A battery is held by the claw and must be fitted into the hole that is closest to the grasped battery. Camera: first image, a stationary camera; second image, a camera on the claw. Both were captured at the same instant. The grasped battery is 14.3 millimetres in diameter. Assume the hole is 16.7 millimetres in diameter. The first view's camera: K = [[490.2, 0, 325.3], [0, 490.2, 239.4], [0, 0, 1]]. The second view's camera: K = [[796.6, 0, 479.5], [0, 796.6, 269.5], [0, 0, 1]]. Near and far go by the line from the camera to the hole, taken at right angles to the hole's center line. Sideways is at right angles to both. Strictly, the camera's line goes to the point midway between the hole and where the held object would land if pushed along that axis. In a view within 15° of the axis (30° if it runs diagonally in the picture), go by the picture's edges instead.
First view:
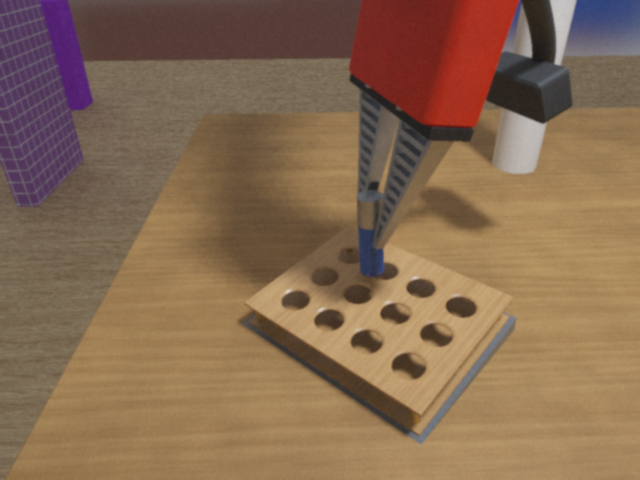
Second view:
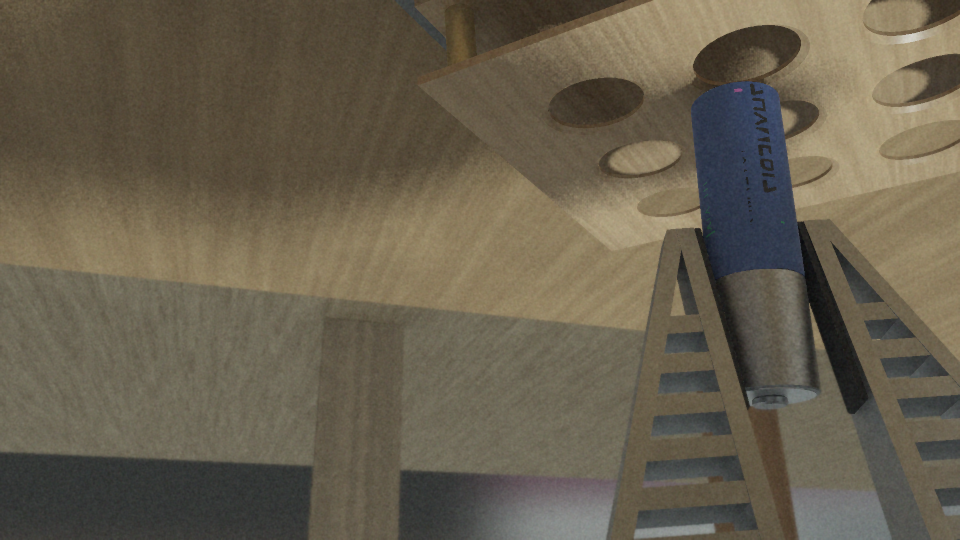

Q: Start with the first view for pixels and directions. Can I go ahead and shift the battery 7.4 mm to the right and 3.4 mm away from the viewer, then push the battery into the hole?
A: Not yet. Swing the battery's tail end 4.2° toward the viewer, pivoting on its tip. Then make that move, and guide it straight in.

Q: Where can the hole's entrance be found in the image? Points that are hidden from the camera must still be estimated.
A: [384, 270]

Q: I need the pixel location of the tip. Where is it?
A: [371, 270]

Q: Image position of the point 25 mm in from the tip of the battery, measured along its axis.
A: [370, 234]

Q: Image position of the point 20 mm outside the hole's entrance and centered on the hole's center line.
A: [384, 243]

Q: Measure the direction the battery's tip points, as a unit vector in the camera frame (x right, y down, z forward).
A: [0.07, 0.85, 0.53]

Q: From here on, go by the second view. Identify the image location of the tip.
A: [734, 103]

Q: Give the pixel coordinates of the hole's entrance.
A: [746, 61]

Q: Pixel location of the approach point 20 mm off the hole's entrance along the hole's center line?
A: [769, 173]

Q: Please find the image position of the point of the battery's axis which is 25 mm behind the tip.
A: [750, 240]

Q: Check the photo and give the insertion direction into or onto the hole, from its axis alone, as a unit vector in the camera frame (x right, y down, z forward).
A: [-0.06, -0.94, 0.33]

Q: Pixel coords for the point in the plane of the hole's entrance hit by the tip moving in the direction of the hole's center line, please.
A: [731, 89]

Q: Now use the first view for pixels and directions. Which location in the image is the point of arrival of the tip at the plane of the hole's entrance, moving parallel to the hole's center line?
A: [372, 273]

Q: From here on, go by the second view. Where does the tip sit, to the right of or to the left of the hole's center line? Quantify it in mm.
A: 3.2 mm left

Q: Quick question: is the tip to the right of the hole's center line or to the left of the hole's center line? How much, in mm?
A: 3.2 mm left
